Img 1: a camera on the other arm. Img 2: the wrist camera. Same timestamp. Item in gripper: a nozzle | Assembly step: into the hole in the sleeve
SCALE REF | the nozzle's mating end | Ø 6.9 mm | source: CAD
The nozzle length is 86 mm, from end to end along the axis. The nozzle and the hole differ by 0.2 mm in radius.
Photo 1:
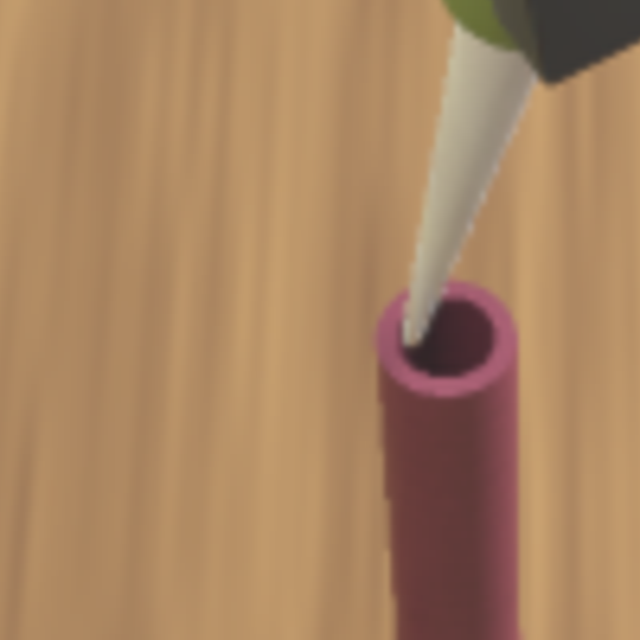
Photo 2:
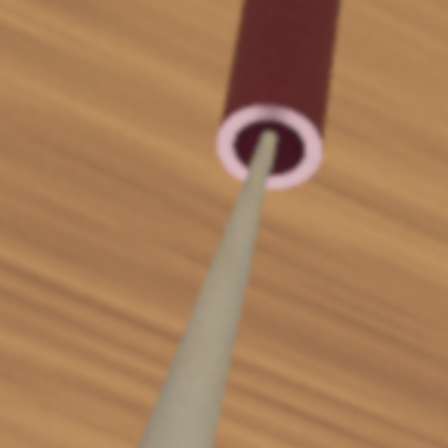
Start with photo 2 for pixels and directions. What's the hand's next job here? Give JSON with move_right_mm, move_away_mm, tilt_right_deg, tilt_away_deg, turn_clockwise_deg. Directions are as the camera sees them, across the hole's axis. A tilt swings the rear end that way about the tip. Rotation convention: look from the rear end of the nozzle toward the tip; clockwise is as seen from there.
{"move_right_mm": 0.1, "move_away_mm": 2.7, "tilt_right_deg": 6, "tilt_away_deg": -9, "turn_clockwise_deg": 0}
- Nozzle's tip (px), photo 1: [411, 336]
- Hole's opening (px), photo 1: [446, 337]
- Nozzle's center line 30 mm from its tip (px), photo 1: [484, 97]
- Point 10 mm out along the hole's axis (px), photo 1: [443, 256]
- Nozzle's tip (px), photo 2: [269, 137]
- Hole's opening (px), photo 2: [269, 148]
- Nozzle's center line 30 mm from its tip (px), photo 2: [194, 387]
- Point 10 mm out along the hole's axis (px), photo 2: [258, 216]
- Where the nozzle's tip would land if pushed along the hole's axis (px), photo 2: [271, 126]
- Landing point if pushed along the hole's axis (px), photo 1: [412, 349]
